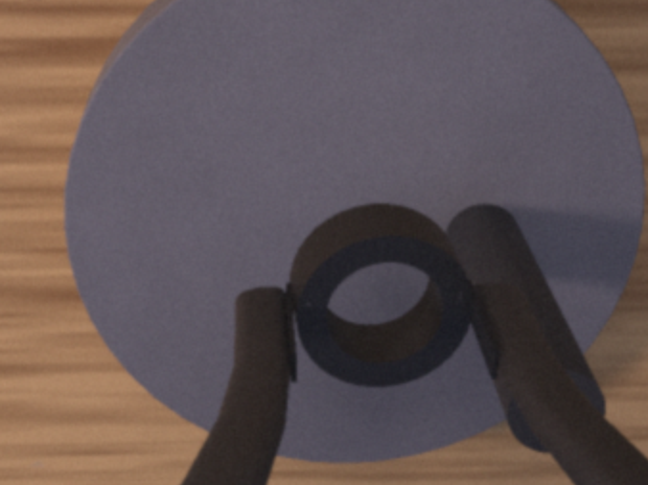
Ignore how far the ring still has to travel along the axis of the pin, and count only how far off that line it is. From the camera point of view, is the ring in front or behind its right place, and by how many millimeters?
In front, 34 mm
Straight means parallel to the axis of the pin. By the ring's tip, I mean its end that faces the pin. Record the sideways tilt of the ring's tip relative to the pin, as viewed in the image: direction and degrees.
Left, 2°
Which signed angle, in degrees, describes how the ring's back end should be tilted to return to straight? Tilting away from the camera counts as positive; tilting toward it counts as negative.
-4°
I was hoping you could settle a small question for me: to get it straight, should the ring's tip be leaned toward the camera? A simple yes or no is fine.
No
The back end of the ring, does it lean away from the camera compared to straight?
Yes
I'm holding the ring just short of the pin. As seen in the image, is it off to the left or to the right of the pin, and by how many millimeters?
To the left, 19 mm
